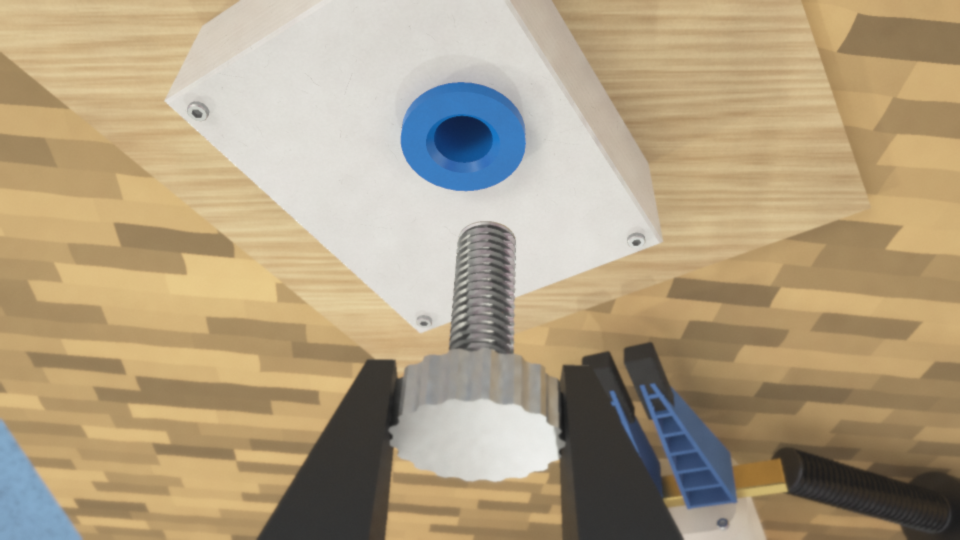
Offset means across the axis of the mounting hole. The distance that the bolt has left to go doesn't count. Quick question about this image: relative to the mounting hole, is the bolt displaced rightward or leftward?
It's displaced rightward.

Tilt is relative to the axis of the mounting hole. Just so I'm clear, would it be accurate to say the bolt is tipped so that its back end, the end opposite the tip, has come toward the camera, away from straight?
No

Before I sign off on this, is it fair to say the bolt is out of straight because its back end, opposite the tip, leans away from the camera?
Yes

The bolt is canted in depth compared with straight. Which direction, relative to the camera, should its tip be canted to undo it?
Away from the camera

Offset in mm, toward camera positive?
1 mm
